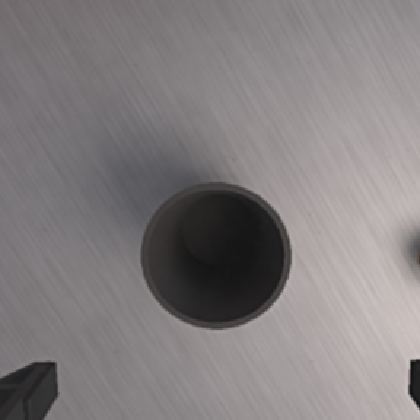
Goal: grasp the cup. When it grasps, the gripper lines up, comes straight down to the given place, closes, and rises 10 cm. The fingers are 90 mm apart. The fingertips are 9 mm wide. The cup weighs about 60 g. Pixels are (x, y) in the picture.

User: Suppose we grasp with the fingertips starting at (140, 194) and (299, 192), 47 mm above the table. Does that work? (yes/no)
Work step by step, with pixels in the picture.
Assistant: Way in: clear.
The fingers overlap it by 35 mm from their tips.
They meet a corner or a slope.
That's too steep for friction to hold.
Answer: no
